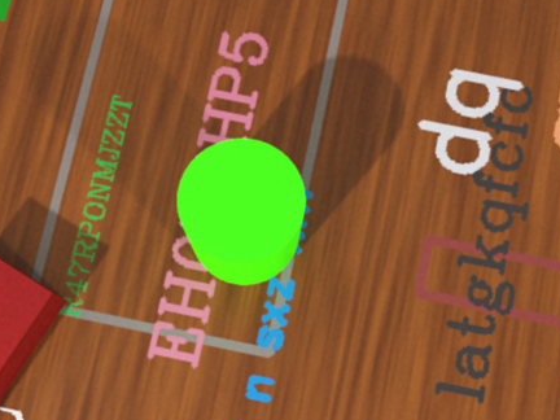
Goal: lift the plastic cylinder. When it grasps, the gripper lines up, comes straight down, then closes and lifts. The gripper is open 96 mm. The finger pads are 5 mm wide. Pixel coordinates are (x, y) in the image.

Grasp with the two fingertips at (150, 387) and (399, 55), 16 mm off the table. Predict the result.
It's held firmly, and lifts cleanly.
